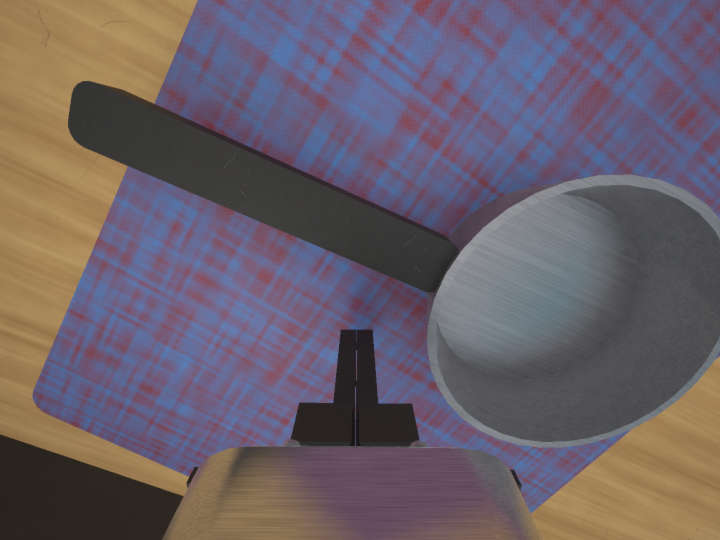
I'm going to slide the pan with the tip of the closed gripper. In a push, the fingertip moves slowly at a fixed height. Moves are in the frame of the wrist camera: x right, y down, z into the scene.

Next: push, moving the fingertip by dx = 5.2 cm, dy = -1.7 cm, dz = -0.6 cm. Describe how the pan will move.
It slides along with almost no turn.

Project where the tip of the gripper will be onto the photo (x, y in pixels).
(462, 314)

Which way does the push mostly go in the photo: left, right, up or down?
right

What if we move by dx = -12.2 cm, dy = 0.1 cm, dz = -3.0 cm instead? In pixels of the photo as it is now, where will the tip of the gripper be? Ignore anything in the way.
(63, 365)
